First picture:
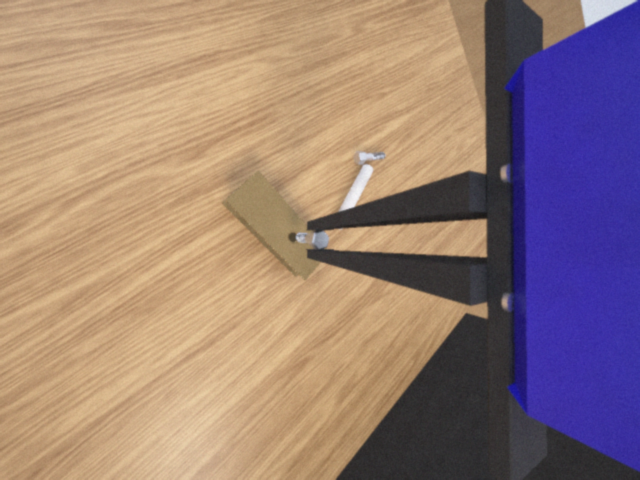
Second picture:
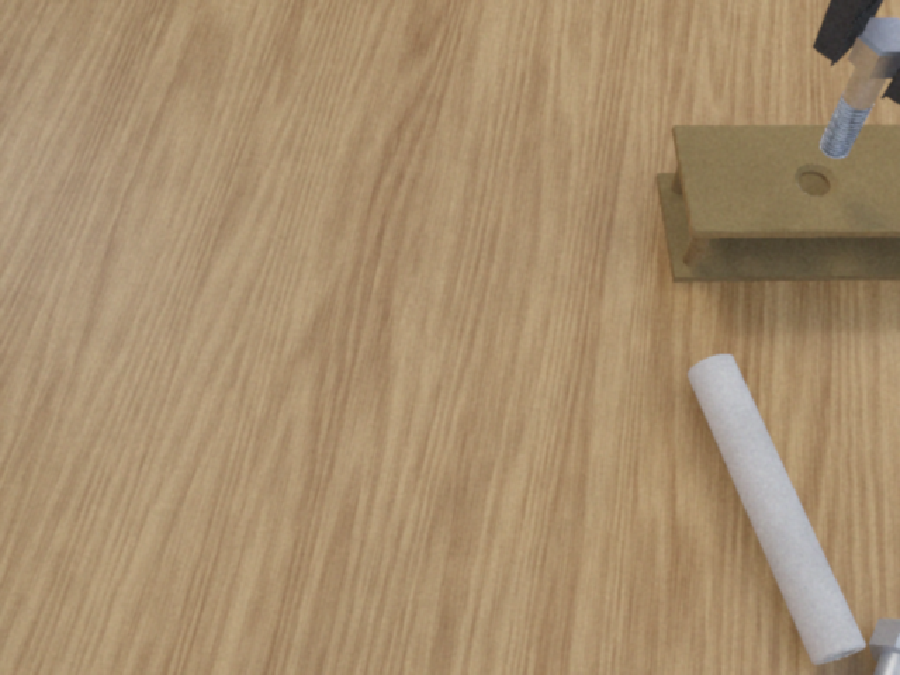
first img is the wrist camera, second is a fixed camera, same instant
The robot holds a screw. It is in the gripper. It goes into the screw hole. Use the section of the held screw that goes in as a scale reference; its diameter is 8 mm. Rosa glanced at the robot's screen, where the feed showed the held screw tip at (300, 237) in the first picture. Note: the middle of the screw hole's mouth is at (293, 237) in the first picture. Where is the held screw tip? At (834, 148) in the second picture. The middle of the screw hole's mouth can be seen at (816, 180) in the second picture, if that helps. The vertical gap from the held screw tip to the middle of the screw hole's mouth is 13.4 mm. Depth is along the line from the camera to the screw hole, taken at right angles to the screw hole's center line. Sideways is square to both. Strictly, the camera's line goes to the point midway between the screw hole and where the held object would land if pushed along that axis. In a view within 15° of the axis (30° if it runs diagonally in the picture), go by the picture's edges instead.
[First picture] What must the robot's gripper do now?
It's lined up and straight, so push it straight in.
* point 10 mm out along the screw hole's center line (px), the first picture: (298, 237)
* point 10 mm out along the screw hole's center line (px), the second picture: (829, 156)
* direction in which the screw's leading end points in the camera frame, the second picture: [-0.02, 0.52, 0.85]
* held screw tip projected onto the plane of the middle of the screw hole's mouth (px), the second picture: (816, 180)
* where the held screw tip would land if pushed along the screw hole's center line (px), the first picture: (293, 237)
